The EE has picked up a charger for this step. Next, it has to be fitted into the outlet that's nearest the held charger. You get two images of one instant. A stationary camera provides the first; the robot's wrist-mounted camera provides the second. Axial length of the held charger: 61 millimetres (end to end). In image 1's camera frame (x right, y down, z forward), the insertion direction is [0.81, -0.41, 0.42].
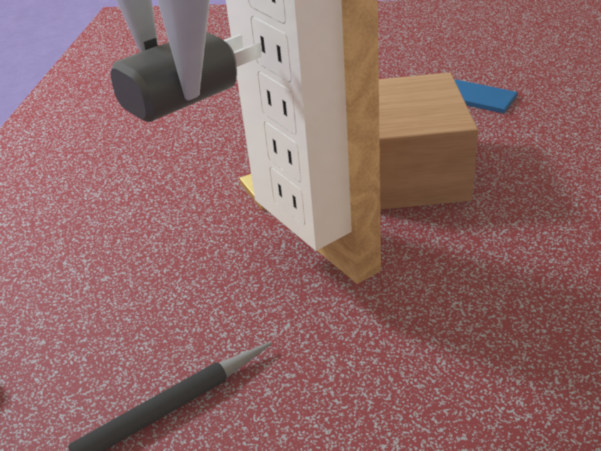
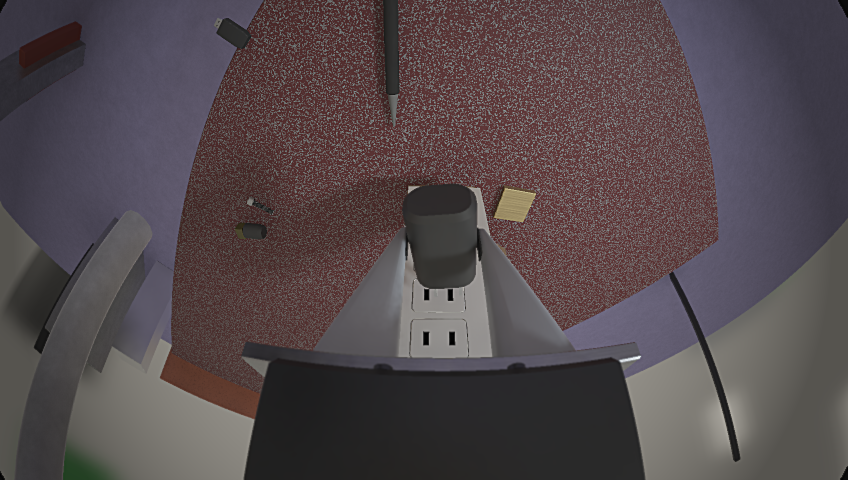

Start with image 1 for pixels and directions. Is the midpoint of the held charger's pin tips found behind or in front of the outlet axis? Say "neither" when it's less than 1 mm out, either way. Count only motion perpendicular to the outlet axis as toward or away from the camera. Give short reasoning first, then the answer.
Image 1: tip at [251, 45], outlet at [270, 49]
Image 2: tip at [448, 291], outlet at [438, 294]
Let g be the gap along the axis, d the offset away from image 1's camera, and s the offset downward in image 1
s ≈ -4.4 mm
In image 1 it looks 7.3 mm out along the axis: 0.88 g + 0.47 d = 7.3
In image 2 it looks 4.8 mm across the axis (right is positive): 0.85 d - 0.53 s = 4.8
Solving: g = 6.7 mm, d = 2.9 mm
Answer: Behind
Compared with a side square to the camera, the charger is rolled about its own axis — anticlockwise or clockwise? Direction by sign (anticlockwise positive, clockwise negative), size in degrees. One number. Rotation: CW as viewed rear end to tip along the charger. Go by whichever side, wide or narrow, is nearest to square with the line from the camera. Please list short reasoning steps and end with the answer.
Across its tip, its midline runs from [250, 38] to [251, 51]
Square to the camera, that would run from [248, 37] to [254, 52]
So it's rolled about 28° clockwise
Answer: -28
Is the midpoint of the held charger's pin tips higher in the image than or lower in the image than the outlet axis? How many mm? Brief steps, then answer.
Tip at [251, 45], outlet at [270, 49]
Gap along the axis ≈ 6.7 mm
Pushed straight in, it lands at [264, 40]
Its miss has a component of 10.6 px toward the top of the picture
Scale that way ≈ 2.39 px/mm
Offset = 10.6 / 2.39 = 4.4 mm
Answer: 4.4 mm higher
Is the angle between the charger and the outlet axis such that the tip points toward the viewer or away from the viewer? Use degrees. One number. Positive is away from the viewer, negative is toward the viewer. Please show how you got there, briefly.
If it were straight, the charger would be seen about 63° from end-on
It's seen about 57° from end-on
Its rear end leans 63 - 57 = 6° toward the viewer, so its tip points away from the viewer
Answer: 6
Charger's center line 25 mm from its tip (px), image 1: [204, 63]
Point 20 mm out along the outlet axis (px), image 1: [231, 64]
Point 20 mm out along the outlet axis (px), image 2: [440, 271]
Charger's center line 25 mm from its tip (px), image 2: [445, 261]
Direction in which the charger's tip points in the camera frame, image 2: [0.12, 0.67, 0.73]
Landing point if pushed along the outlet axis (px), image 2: [447, 298]
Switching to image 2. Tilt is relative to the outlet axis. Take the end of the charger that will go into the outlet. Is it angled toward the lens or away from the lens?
Away from the lens
